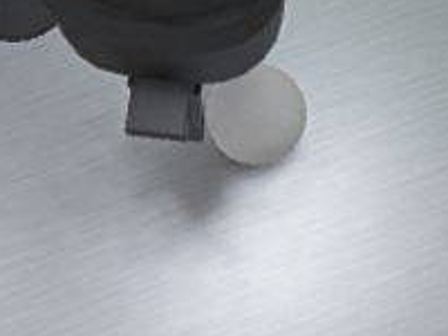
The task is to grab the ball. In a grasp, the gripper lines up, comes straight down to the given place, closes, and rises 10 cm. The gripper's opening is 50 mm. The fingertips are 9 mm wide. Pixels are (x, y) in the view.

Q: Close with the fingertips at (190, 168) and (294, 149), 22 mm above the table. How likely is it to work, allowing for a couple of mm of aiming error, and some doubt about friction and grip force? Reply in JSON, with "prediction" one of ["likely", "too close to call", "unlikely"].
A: {"prediction": "unlikely"}
